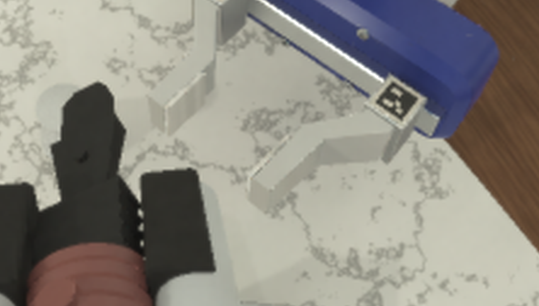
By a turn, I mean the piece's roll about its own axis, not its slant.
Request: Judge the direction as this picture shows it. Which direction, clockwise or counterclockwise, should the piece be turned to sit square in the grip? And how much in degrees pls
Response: Clockwise, 23 degrees

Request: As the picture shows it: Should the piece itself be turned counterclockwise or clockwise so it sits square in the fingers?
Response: Clockwise

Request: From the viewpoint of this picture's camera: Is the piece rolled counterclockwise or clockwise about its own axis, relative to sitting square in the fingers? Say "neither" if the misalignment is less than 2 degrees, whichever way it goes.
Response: Counterclockwise
